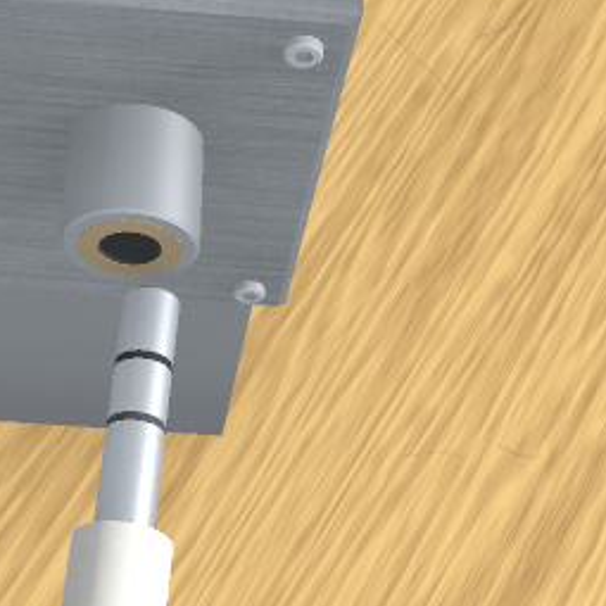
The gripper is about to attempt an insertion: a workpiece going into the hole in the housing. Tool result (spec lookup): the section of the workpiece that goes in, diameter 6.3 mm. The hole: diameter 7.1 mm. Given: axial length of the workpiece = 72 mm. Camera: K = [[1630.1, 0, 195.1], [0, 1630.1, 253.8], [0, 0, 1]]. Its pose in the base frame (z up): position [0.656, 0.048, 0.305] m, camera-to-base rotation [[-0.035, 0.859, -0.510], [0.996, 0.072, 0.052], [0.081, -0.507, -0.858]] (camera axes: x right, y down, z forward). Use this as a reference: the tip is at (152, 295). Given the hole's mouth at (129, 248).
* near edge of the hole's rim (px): (130, 231)
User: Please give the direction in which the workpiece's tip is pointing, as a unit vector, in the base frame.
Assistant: [-1.00, 0.06, -0.04]
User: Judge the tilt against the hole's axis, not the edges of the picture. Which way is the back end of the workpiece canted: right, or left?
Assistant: It's canted left.
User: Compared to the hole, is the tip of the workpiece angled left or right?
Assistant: Right.
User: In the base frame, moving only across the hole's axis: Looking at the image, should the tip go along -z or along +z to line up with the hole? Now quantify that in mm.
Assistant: +z, 6 mm
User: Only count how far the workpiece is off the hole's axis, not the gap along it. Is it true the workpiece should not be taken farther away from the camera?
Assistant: Yes
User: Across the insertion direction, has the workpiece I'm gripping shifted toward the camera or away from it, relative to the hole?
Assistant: It has shifted away from the camera.
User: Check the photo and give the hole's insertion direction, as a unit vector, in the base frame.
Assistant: [-1.00, 0.00, 0.00]
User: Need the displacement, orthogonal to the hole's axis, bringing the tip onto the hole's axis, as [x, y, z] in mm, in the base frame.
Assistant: [0.0, -3.0, 6.5]
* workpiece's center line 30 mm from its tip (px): (121, 542)
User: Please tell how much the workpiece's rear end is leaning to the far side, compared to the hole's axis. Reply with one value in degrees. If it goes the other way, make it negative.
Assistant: -2
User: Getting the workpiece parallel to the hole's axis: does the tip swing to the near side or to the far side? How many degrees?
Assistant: near side, 2 deg
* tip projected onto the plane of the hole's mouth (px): (153, 279)
